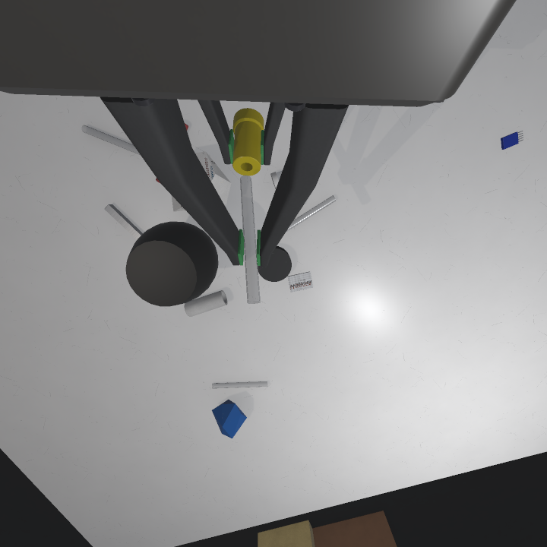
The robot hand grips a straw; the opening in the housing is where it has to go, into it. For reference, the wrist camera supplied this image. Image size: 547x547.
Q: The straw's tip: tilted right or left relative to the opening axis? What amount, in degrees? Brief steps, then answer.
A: Tip at [245, 178]
50 mm back along its center line: [250, 244]
If it were straight, that would be at [242, 245]
The difference has a component of 7.5 px right
At about 1.56 px/mm, that's 7.5 / 1.56 = 4.8 mm
Its rear end leans asin(4.8 / 50) = 6° that way, so its tip points left
Answer: left, 6 deg
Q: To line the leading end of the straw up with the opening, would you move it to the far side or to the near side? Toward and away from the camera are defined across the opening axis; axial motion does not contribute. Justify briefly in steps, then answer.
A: Tip at [245, 178], opening at [246, 167]
Gap along the axis ≈ 11.9 mm
Pushed straight in, it lands at [246, 164]
Its miss has a component of 2.4 px to the near side
Scale that way ≈ 0.96 px/mm
Offset = 2.4 / 0.96 = 2.5 mm
Answer: far side
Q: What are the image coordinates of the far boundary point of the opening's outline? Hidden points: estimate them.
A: [246, 171]
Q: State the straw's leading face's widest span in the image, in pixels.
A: 11 px
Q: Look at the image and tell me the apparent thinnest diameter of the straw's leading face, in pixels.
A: 7 px
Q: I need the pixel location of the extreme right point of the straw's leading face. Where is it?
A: [251, 179]
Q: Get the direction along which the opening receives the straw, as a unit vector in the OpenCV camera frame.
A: [0.01, -0.96, 0.27]
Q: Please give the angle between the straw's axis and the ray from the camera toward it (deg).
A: 53 deg
